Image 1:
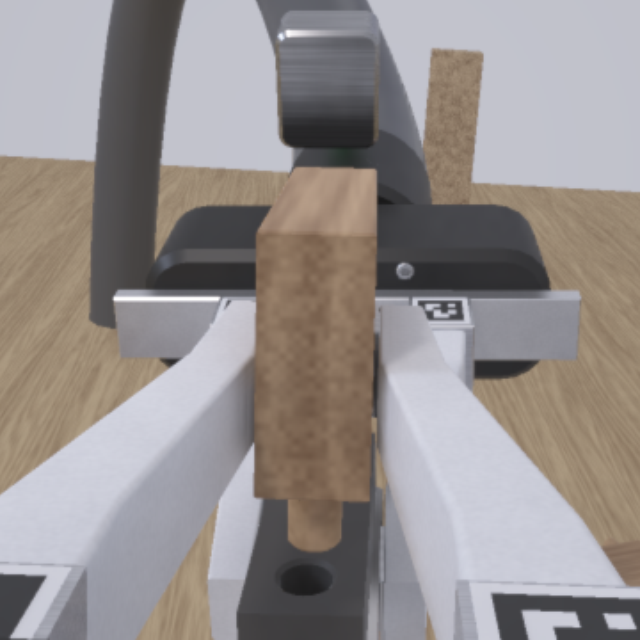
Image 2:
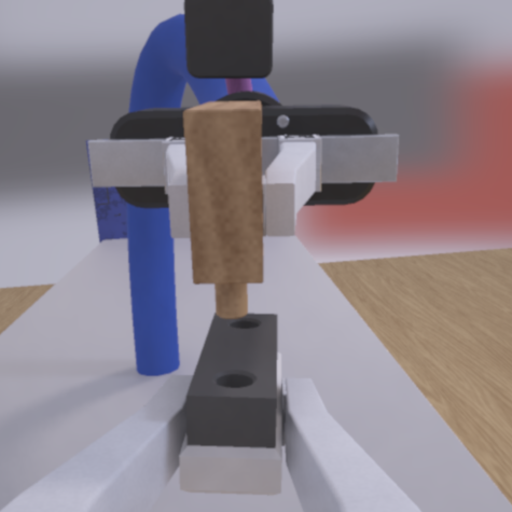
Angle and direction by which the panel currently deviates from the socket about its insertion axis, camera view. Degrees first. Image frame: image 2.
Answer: 2° counterclockwise

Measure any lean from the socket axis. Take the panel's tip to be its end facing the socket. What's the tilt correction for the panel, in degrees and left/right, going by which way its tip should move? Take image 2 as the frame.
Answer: 2° left

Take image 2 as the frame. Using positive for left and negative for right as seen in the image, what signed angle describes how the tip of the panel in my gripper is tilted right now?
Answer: -2°

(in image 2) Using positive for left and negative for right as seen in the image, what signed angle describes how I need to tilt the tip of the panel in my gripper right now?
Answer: 2°

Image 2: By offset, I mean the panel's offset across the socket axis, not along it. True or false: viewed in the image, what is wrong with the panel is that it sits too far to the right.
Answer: False

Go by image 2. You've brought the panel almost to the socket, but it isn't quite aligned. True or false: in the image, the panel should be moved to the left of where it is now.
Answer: False

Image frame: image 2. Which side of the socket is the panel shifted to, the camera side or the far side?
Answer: The far side, 12.5 mm.

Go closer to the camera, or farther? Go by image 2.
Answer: Closer.

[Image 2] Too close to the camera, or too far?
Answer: Too far.

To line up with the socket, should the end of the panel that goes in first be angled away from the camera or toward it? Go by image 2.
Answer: toward
